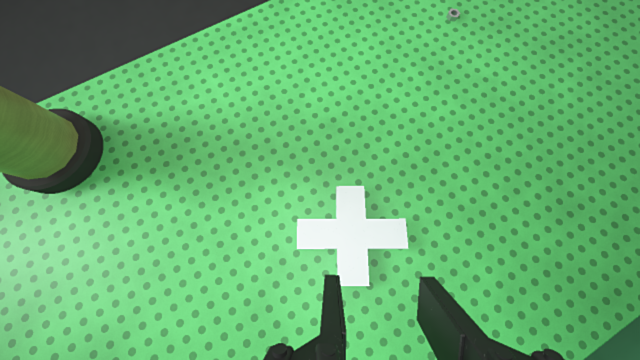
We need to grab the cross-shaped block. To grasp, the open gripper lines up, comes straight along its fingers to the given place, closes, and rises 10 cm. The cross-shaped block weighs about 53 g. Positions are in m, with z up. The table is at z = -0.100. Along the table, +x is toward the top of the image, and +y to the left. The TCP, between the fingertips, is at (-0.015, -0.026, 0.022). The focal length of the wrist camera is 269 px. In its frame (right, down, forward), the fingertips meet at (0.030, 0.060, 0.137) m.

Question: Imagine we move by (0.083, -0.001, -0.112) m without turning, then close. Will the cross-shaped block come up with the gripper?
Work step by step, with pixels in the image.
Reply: Open fingertips: (330, 191) and (371, 192)
Their height above the table: 0.010 m
Way in: clear.
The fingers overlap it by 0.008 m from their tips.
Width at the pads: 0.027 m
Once gripped, the pads press on it head-on.
Weight: about 53 g
Center of mass: (351, 234)
The pads can hold that.
Answer: Yes

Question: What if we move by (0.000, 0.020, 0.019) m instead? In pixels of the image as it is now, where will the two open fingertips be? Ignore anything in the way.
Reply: (296, 302) and (387, 304)
